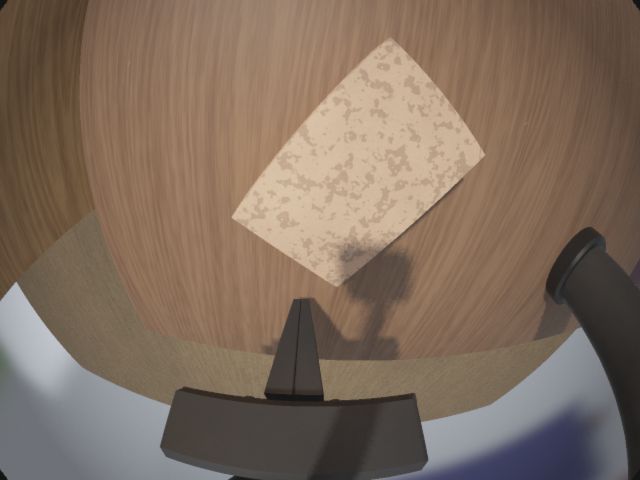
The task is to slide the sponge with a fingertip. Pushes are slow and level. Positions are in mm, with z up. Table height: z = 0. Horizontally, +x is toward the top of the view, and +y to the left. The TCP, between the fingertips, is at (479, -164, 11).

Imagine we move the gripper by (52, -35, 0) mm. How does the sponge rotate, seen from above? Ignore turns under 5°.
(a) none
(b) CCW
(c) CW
b
